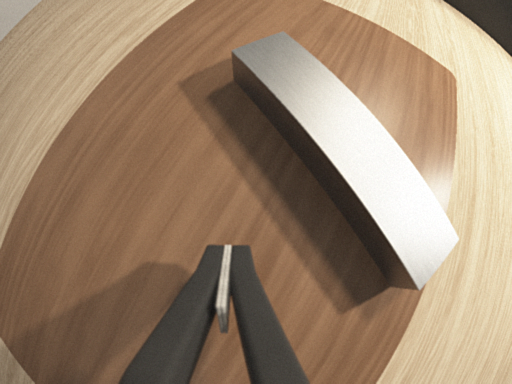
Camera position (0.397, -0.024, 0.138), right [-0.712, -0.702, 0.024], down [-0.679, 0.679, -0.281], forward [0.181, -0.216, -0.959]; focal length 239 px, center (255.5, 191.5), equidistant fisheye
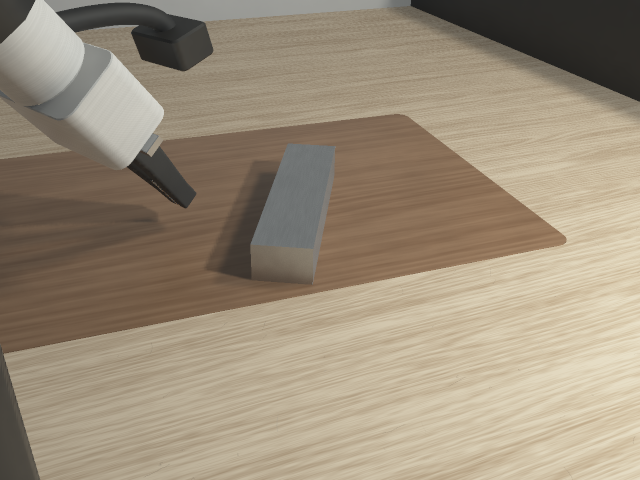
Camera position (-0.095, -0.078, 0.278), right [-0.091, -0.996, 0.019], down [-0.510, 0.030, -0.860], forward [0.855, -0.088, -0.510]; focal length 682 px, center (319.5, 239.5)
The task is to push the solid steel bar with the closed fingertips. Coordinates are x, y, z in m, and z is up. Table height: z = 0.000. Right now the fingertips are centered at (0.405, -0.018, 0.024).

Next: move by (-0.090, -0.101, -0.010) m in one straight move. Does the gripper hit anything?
Yes

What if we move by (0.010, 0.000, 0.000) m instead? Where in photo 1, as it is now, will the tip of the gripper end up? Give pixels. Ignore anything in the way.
(213, 243)

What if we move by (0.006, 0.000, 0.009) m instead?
(217, 249)
